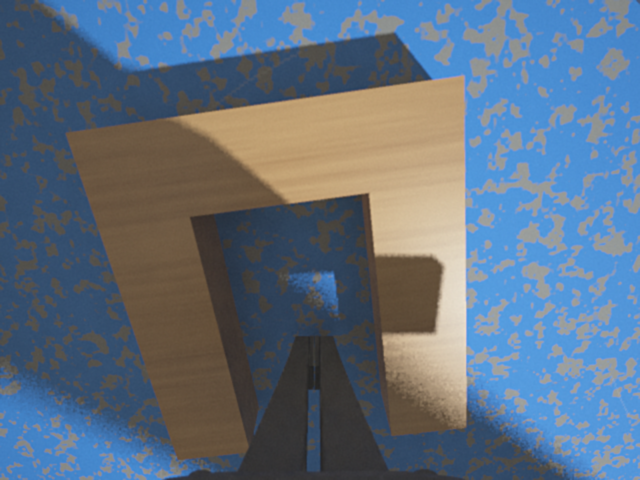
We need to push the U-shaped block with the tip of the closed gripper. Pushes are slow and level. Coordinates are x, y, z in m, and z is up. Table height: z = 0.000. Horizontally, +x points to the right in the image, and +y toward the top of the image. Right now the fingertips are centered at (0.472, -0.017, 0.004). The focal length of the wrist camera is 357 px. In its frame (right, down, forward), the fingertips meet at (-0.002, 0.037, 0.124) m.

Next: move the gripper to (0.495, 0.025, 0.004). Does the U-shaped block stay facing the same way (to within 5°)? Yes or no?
No
